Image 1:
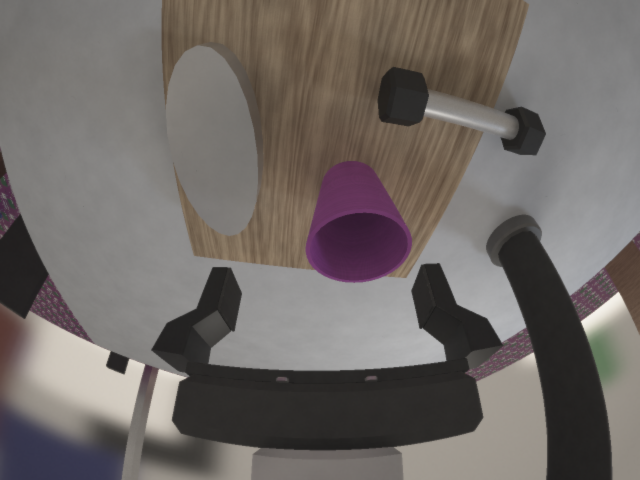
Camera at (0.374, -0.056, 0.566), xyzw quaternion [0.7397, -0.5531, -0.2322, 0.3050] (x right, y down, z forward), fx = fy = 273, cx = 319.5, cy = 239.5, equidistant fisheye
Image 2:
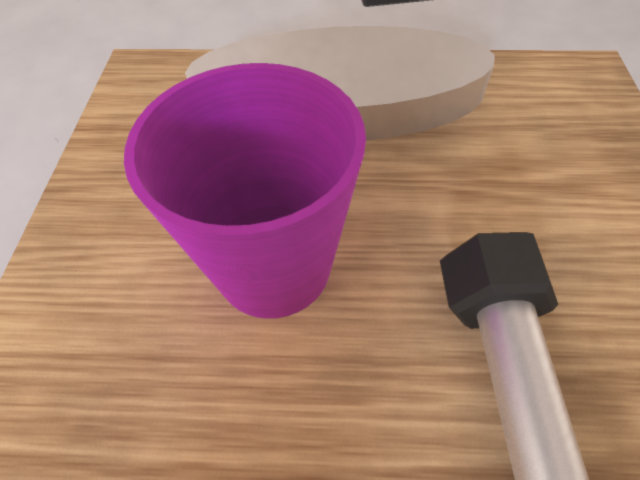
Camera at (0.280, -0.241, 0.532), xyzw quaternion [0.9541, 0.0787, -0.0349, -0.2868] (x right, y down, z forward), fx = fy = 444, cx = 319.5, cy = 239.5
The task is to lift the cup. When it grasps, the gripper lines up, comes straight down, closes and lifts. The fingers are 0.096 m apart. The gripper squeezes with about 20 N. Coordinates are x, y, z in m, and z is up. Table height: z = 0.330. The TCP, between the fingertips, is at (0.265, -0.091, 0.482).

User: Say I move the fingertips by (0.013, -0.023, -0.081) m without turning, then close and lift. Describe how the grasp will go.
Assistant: A finger catches its edge, and pushes it aside.

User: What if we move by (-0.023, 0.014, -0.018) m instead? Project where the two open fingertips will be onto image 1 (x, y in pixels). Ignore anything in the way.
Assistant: (220, 274) and (371, 273)

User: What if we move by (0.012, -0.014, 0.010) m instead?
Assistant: (262, 289) and (453, 283)
